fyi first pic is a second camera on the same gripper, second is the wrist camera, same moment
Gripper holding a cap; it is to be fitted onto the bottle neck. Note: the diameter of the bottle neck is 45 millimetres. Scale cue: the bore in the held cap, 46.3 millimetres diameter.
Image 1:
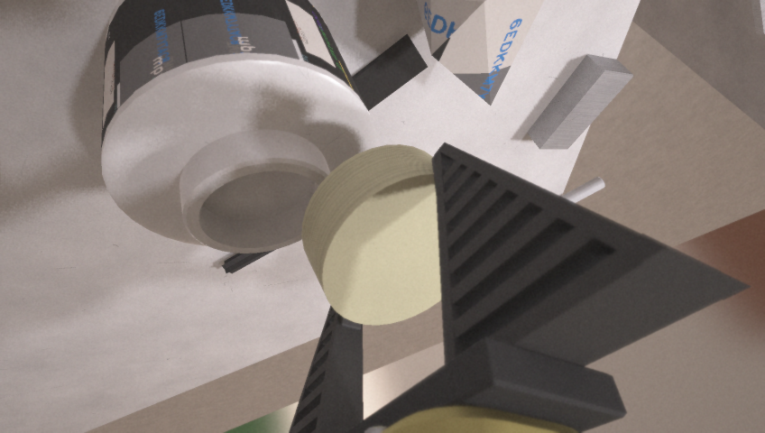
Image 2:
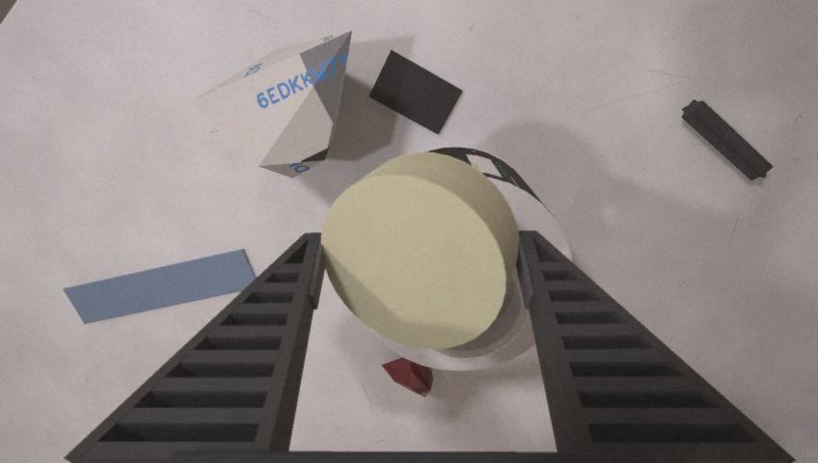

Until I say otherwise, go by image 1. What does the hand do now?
Tilt the cap's back end 8 deg left and 20 deg to the far side, pivoting on its leading end. Move the cap 32.6 mm left and 6.8 mm to the near side. Then push it straight on.
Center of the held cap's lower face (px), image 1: (380, 220)
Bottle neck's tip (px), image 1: (265, 213)
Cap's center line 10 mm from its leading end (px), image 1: (394, 237)
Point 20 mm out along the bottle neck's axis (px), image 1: (278, 270)
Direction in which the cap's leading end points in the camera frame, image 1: [-0.42, -0.51, 0.75]
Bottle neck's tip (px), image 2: (466, 306)
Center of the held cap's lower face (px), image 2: (431, 236)
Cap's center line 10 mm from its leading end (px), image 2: (419, 252)
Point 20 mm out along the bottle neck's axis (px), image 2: (473, 342)
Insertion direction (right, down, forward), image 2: [0.02, -0.38, 0.92]
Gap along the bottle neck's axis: 10.9 mm
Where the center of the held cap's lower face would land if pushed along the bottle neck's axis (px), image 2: (430, 222)
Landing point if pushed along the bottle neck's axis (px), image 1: (369, 193)
